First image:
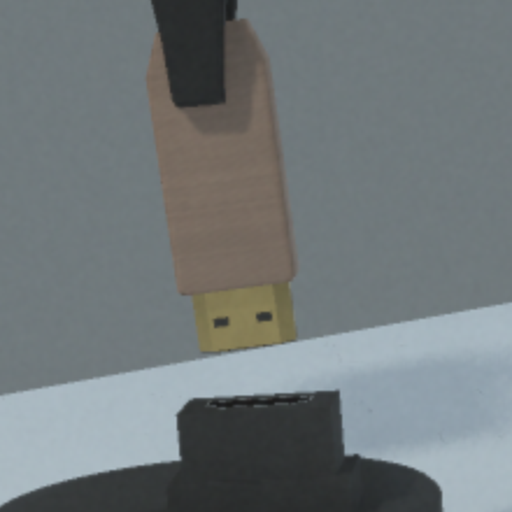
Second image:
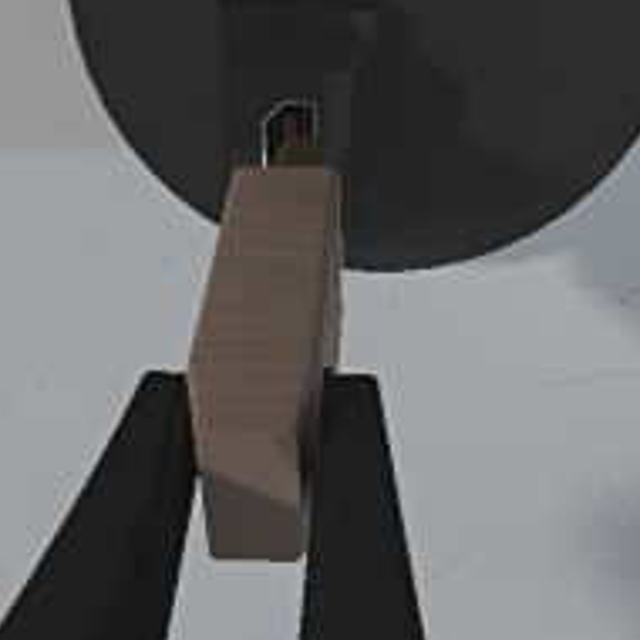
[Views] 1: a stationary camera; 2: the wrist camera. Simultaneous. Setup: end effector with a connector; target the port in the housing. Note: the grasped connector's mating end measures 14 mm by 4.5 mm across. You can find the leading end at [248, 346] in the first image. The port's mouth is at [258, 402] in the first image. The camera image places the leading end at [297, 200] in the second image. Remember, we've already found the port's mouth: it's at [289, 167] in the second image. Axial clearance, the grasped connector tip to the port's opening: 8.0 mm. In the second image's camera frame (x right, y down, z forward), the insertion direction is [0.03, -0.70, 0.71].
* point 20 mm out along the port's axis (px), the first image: [247, 264]
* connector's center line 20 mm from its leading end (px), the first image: [228, 208]
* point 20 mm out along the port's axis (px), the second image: [273, 276]
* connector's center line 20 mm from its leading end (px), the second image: [280, 307]
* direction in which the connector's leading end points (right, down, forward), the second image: [0.03, -0.66, 0.75]
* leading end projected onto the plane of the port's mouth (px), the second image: [303, 160]
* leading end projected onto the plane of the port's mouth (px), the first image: [253, 401]

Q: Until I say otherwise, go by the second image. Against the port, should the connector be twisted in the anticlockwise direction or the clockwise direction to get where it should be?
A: clockwise

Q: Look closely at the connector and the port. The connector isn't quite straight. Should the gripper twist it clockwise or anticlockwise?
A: clockwise

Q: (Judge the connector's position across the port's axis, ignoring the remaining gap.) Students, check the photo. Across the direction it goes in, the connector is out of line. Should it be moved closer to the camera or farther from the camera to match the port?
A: Farther

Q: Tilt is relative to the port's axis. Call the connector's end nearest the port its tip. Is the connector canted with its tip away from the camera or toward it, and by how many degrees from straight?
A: Tip away from the camera, 3.5°

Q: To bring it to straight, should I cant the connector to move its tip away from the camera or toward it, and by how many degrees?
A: Tip toward the camera, 3.5°

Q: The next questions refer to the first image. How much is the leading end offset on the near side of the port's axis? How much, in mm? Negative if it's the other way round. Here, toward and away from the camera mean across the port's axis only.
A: -1.5
